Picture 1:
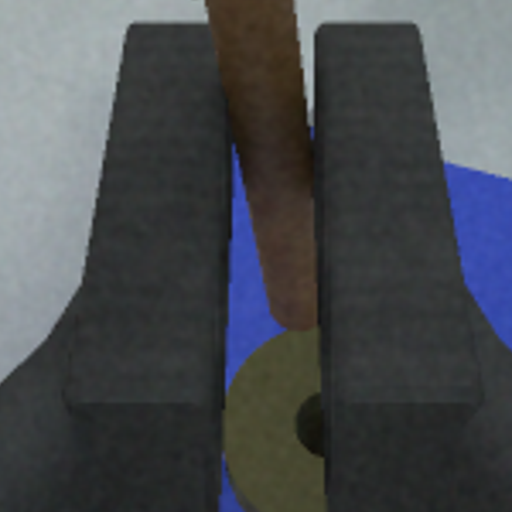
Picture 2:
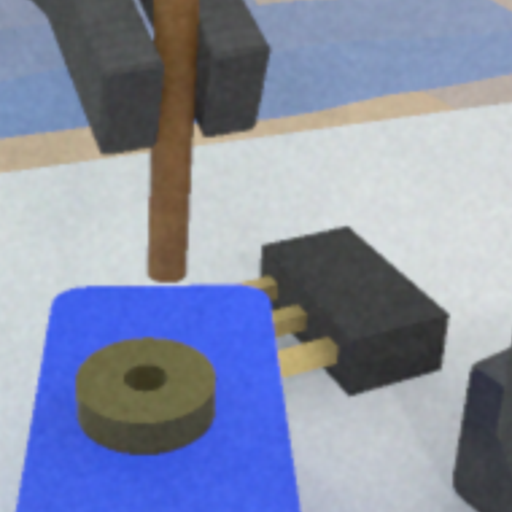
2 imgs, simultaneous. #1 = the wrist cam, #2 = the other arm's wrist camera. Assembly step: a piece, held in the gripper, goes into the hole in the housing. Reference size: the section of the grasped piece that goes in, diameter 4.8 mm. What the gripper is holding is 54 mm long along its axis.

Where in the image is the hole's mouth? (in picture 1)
(328, 424)

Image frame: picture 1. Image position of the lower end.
(299, 301)

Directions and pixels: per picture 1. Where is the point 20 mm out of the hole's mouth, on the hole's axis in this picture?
(329, 324)

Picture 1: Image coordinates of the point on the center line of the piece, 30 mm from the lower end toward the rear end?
(264, 88)

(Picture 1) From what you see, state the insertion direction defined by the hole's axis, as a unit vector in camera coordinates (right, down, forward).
[0.03, 0.63, 0.78]

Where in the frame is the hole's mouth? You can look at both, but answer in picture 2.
(145, 377)

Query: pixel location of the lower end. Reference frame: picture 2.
(166, 273)

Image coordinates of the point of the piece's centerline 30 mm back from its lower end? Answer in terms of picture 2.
(175, 29)

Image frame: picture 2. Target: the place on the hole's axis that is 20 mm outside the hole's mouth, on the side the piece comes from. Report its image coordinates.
(141, 245)

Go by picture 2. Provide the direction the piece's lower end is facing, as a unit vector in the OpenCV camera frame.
[-0.05, 0.87, 0.49]

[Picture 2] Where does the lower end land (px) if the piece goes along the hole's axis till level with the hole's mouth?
(168, 387)

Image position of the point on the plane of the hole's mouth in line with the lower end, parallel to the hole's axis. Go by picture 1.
(302, 389)

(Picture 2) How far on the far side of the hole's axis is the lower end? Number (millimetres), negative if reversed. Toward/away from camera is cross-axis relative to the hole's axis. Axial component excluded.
-2.3

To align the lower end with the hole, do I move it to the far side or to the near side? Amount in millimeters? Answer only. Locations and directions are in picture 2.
Far side, 2.3 mm

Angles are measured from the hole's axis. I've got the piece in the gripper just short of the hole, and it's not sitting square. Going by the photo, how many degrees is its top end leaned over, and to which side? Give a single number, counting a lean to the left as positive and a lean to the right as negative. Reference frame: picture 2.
-3°

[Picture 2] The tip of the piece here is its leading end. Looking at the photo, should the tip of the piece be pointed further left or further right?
It should be pointed further right.

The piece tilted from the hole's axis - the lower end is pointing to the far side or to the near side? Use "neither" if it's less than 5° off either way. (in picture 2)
neither
